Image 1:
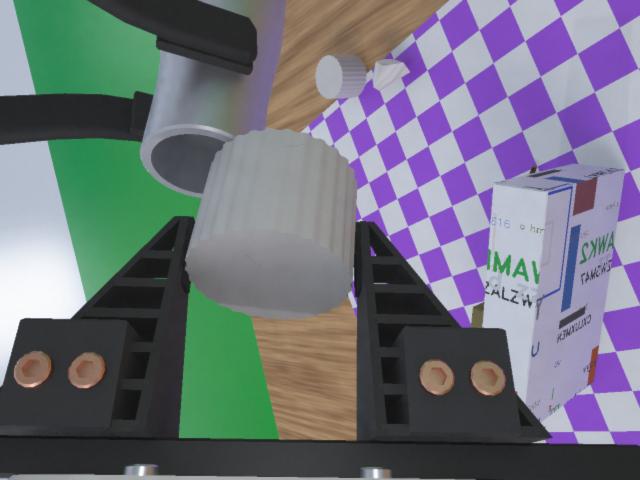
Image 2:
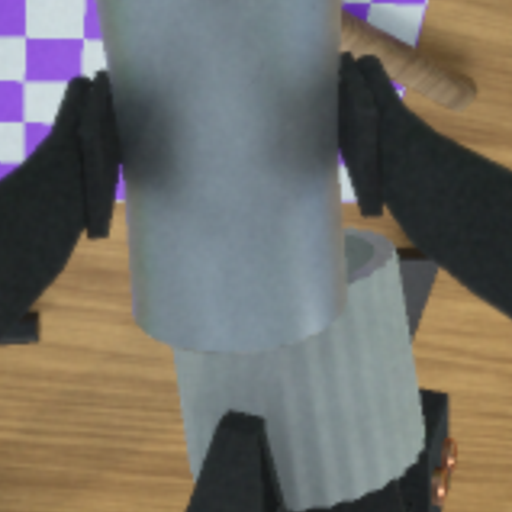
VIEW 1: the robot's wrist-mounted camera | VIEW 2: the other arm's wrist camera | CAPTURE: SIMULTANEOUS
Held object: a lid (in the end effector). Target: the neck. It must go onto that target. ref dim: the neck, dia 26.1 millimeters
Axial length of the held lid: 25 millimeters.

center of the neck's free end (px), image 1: [201, 166]
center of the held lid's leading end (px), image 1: [283, 184]
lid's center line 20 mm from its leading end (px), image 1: [272, 259]
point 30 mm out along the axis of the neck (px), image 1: [178, 292]
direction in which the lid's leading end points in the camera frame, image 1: [0.08, -0.80, 0.60]
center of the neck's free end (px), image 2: [240, 304]
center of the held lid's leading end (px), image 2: [279, 262]
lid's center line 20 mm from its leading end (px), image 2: [301, 409]
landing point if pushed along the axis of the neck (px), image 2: [278, 246]
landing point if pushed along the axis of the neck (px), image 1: [284, 176]
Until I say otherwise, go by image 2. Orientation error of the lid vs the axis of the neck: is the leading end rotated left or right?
left
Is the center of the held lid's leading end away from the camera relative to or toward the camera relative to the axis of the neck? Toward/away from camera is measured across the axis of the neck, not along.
away
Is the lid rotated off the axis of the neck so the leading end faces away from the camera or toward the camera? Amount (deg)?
away, 5.3°
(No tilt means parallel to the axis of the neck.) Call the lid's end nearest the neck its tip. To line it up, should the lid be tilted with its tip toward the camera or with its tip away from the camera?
Tilt it 5.3° with its tip toward the camera.
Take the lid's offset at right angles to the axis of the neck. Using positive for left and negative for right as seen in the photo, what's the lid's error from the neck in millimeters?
-5.3 mm
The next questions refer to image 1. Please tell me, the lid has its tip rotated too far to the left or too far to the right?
Too far to the right.
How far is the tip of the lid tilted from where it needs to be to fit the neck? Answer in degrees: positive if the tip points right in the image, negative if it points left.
+3.9°
